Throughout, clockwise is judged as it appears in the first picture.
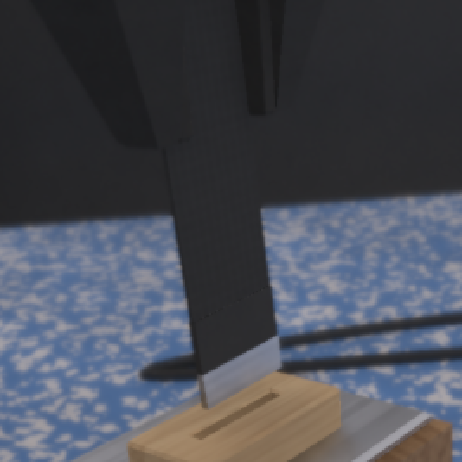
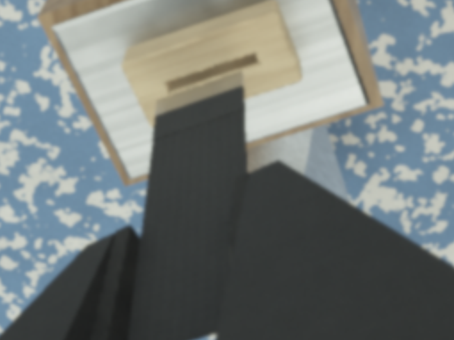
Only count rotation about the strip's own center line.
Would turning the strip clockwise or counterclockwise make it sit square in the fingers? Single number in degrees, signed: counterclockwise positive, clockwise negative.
7
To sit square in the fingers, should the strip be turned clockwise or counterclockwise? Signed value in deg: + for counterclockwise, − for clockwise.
7
